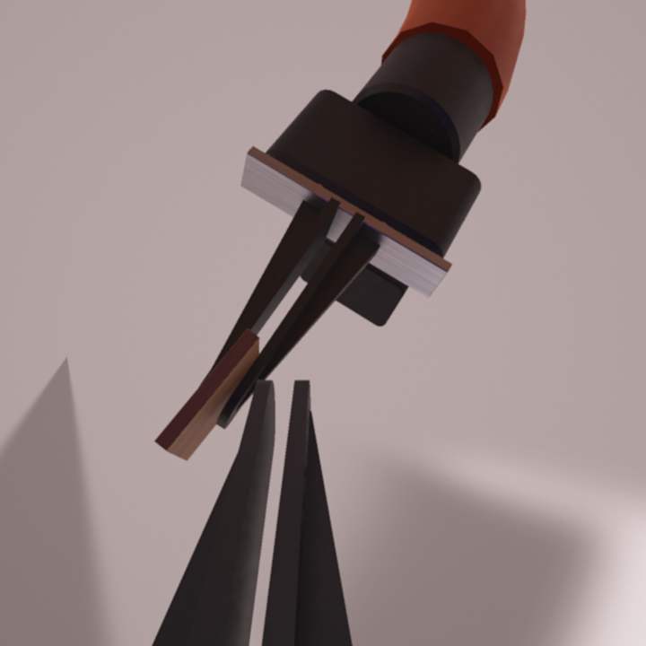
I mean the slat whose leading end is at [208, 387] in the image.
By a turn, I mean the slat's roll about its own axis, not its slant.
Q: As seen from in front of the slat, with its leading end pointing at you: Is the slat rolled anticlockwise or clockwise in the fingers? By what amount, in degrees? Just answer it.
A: 6° clockwise
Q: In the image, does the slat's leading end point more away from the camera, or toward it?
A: toward
